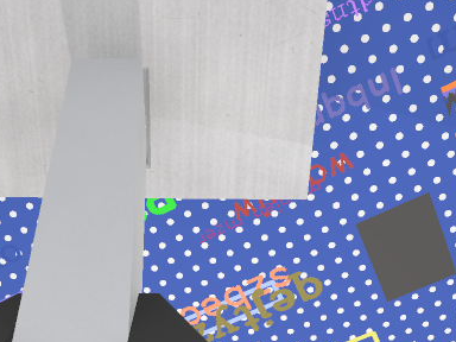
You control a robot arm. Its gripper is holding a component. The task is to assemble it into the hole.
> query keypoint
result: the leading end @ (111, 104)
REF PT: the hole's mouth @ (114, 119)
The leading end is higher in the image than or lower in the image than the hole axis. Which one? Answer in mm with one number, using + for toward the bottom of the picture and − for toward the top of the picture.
-5.9
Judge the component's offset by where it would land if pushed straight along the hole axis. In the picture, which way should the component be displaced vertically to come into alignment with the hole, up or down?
Down
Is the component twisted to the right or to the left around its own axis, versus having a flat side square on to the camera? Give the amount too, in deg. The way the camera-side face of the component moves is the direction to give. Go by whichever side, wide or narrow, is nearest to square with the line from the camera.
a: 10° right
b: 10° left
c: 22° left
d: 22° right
b
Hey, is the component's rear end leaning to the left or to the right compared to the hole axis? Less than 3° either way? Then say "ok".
ok
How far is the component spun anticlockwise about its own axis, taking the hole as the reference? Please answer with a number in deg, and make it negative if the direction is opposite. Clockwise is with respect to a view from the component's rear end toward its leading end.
1
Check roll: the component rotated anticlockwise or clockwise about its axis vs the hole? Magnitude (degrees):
anticlockwise, 1°
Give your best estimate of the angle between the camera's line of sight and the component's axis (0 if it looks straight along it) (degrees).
31°
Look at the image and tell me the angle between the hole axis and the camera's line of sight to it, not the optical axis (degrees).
15°
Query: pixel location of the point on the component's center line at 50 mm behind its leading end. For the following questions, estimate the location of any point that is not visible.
(98, 224)
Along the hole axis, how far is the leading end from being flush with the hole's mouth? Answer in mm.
Unclear when looking along the axis: probably 1 to 21 mm. A side view would settle it.
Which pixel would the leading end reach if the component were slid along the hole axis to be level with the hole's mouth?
(114, 98)
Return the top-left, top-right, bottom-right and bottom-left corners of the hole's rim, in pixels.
(79, 70), (145, 71), (147, 165), (85, 164)
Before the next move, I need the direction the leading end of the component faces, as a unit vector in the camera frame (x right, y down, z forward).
[-0.03, -0.72, 0.69]
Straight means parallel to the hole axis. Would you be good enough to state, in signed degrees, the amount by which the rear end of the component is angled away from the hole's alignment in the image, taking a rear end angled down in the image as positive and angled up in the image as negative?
+19°
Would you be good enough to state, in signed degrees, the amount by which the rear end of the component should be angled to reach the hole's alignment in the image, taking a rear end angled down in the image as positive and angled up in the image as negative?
-19°
